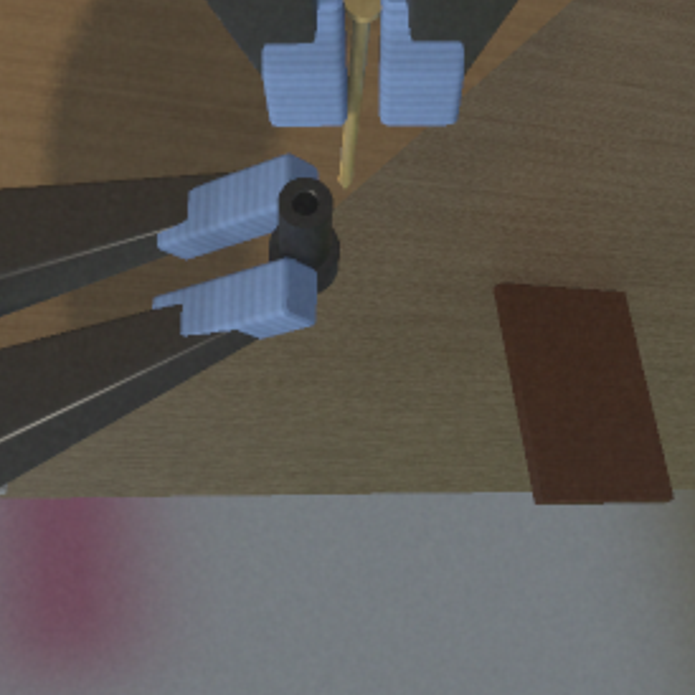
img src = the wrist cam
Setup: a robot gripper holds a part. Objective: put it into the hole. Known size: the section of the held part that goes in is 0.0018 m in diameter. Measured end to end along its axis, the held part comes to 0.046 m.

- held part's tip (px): (345, 188)
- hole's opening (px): (305, 202)
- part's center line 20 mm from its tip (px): (352, 118)
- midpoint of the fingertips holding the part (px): (363, 98)
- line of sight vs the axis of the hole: 24 degrees
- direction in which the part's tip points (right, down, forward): [-0.01, 0.44, 0.90]
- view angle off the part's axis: 25 degrees

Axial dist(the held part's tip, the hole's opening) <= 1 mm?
no
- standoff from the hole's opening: 9.7 mm
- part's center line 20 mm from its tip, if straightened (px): (351, 118)
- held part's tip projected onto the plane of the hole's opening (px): (342, 217)

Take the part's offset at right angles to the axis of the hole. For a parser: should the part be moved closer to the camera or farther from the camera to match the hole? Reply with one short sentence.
It should be moved farther from the camera.

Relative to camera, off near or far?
Near
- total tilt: 0 degrees
